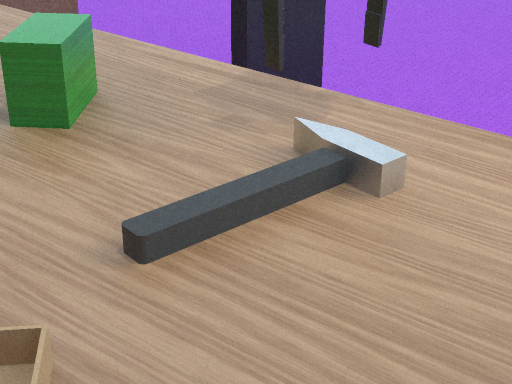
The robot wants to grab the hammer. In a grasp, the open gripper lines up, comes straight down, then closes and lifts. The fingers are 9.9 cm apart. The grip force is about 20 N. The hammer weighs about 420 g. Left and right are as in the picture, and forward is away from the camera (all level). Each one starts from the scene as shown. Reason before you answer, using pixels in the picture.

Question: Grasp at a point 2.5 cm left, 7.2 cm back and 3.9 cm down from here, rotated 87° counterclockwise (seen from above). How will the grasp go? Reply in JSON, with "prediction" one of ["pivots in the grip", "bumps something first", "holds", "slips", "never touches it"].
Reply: Open fingertips: (258, 116) and (340, 161)
Their height above the table: 1.5 cm
Way in: a finger hits the hammer at (351, 146).
Answer: {"prediction": "bumps something first"}

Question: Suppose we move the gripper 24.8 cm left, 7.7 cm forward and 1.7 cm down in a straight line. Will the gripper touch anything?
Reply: Path of the gripper's tip: (325, 56) to (37, 46)
Height above the table: 5.4 cm to 3.6 cm
After 15.7 cm, a finger hits the block at (77, 27).
Answer: Yes

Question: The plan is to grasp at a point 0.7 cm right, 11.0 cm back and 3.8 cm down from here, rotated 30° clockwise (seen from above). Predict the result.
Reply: Open fingertips: (273, 162) and (413, 155)
Their height above the table: 1.6 cm
Way in: clear.
The fingers overlap it by 0.9 cm from their tips.
Width at the pads: 5.8 cm
Once gripped, the pads press on it about 15° from head-on.
Weight: about 420 g
Center of mass: (340, 161), 0.4 cm horizontally from the middle of where it's gripped
The pads can hold that.
Answer: It's held firmly, and lifts cleanly.

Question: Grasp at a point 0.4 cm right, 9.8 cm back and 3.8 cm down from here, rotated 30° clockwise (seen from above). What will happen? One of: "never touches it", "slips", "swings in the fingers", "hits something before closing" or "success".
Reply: Open fingertips: (269, 154) and (406, 147)
Their height above the table: 1.6 cm
Way in: clear.
The fingers overlap it by 0.9 cm from their tips.
Width at the pads: 5.0 cm
Once gripped, the pads press on it about 10° from head-on.
Weight: about 420 g
Center of mass: (340, 161), 0.9 cm horizontally from the middle of where it's gripped
The pads can hold that.
Answer: success

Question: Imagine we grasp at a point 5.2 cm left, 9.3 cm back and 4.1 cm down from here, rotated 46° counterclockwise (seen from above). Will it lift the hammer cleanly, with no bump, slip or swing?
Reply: Open fingertips: (251, 182) and (267, 124)
Their height above the table: 1.3 cm
Way in: a finger hits the hammer at (247, 176).
Answer: No.
